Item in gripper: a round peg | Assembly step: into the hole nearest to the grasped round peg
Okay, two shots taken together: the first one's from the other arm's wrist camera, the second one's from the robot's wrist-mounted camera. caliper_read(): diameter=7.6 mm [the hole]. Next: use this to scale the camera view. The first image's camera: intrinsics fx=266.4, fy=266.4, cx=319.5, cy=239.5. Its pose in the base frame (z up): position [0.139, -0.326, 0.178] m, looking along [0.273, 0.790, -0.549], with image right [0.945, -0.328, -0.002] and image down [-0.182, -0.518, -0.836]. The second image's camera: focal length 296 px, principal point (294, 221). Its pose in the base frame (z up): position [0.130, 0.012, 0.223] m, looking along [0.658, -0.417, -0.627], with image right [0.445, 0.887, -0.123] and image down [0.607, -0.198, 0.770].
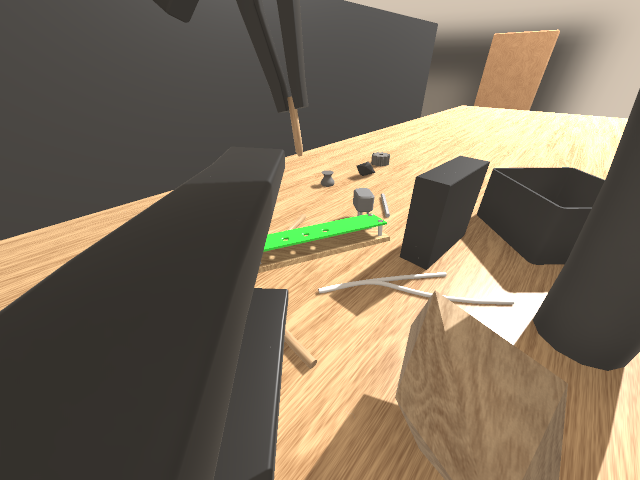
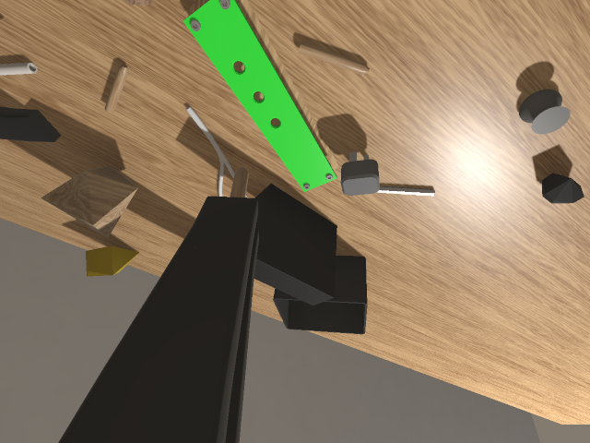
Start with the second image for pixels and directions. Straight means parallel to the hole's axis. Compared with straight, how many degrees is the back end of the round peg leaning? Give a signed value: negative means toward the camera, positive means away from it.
-5°
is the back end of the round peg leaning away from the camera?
no
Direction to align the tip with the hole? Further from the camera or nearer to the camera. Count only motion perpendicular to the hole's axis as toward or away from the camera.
Nearer
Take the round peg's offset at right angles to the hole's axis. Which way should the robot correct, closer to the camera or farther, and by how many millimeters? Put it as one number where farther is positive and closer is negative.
-1.4 mm
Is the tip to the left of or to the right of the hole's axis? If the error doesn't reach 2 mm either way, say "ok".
ok
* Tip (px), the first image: (300, 156)
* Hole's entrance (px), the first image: (305, 234)
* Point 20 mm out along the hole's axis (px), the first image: (304, 217)
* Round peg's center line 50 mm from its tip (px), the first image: (291, 98)
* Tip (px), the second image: (242, 169)
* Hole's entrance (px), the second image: (258, 97)
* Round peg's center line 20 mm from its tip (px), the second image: (238, 191)
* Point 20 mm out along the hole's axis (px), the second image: (255, 110)
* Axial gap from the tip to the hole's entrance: 84.2 mm
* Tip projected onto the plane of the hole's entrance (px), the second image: (257, 98)
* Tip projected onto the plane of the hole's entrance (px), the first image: (306, 234)
